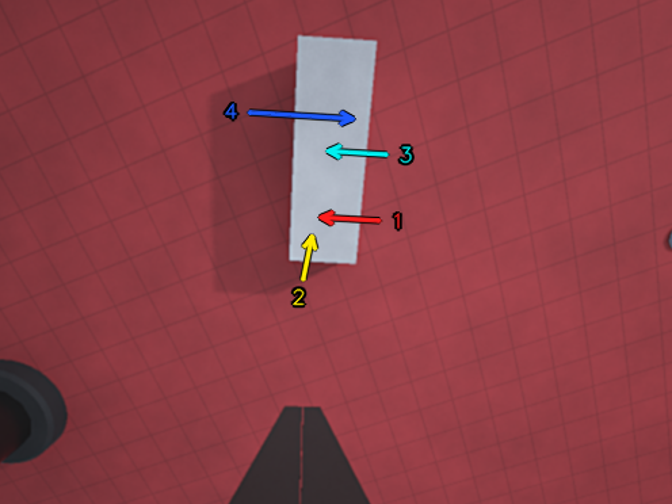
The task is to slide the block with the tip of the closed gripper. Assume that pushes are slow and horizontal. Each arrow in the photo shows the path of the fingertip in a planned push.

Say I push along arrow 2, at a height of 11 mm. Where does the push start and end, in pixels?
From (303, 279) to (312, 236)

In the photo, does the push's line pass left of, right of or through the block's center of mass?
Through it

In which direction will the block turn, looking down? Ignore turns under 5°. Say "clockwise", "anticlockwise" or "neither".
neither
